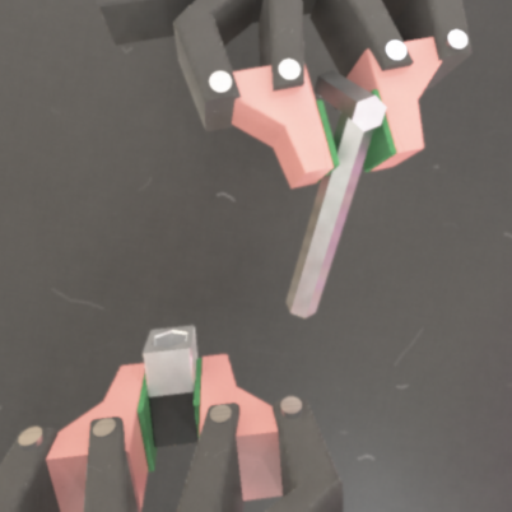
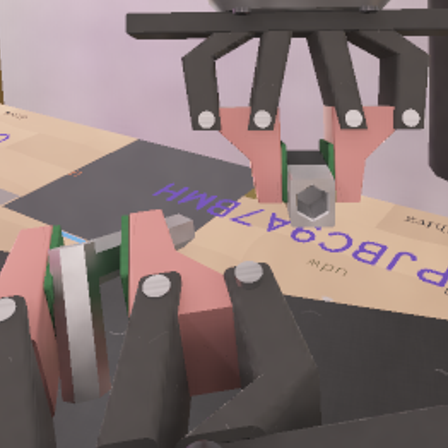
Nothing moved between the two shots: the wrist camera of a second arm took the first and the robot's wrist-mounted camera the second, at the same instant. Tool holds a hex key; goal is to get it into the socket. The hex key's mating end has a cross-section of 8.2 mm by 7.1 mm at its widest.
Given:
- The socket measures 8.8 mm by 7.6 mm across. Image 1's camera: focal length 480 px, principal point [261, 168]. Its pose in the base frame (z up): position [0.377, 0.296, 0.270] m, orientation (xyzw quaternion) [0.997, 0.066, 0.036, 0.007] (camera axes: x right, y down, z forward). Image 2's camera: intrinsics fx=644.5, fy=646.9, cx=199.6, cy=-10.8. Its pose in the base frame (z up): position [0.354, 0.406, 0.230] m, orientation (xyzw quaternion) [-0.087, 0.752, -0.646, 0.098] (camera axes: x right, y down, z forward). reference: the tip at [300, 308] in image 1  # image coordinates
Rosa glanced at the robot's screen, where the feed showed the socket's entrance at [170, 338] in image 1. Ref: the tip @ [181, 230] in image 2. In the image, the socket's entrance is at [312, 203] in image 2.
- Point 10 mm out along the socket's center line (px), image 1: [165, 299]
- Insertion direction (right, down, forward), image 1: [0.08, 0.99, 0.11]
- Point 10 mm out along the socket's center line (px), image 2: [318, 219]
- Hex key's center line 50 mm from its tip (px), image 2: [89, 264]
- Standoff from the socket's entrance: 0.13 cm
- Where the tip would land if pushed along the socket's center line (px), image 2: [182, 228]
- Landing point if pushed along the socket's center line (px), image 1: [300, 313]

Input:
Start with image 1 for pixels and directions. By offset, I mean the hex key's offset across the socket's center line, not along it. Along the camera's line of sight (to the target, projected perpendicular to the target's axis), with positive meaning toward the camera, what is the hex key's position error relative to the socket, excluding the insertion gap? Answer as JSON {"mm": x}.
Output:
{"mm": -5.7}

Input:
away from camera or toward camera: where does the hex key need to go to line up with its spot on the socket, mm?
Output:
toward camera, 5.7 mm

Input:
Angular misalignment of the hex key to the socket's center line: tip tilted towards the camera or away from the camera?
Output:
Away

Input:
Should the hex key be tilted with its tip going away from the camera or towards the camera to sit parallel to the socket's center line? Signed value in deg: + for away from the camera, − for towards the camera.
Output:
-17.3

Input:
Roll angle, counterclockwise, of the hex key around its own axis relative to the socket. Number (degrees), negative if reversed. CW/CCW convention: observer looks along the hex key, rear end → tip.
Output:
+12.2

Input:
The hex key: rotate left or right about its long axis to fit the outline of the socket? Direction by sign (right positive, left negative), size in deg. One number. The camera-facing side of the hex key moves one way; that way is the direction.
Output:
-12.2

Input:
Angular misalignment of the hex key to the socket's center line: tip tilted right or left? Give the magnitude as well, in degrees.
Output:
Left, 15.5 degrees

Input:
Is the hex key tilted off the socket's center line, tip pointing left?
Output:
Yes
